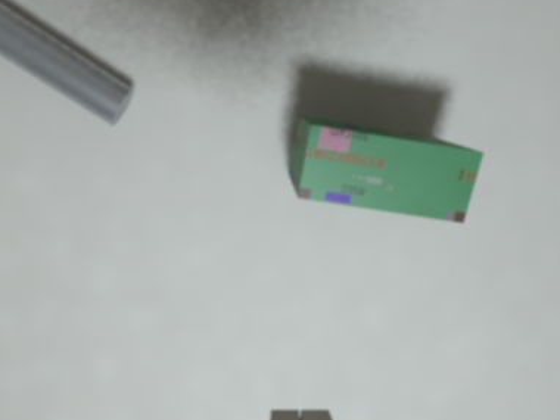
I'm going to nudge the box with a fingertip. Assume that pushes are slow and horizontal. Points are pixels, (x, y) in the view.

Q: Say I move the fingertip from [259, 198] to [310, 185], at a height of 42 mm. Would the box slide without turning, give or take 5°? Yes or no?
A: Yes
